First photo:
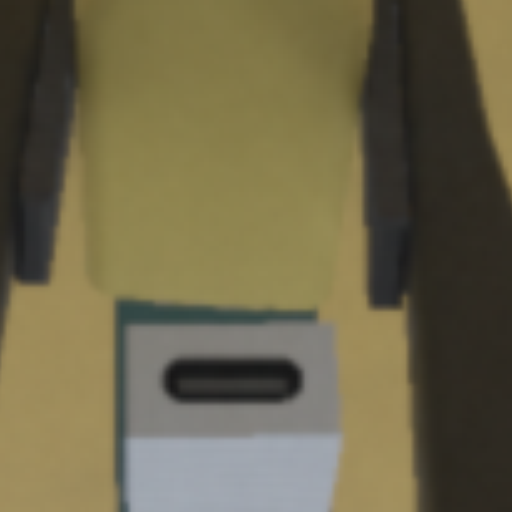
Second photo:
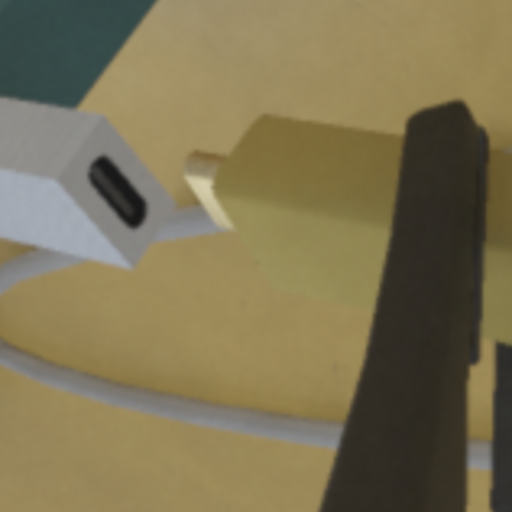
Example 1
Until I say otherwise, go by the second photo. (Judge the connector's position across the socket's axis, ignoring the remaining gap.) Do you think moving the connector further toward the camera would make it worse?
Yes

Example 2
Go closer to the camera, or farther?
Farther.

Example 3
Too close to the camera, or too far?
Too close.

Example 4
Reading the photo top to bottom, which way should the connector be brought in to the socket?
Toward the bottom

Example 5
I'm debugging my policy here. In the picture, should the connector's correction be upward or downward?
Downward

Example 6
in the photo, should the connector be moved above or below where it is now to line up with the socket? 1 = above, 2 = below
2

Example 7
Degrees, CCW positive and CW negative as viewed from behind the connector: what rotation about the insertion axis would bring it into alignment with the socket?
5°
